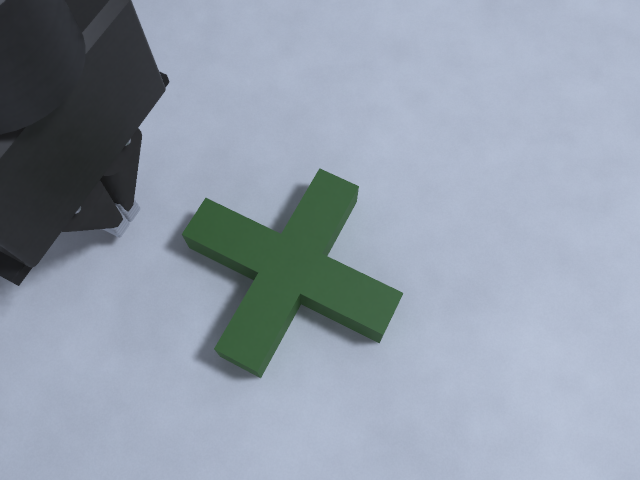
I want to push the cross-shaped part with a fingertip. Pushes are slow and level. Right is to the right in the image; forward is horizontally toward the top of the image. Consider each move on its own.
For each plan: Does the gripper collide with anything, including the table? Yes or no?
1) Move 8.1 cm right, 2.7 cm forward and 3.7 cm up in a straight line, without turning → No
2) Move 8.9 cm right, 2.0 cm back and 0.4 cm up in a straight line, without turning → Yes
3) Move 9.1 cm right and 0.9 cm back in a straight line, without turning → Yes
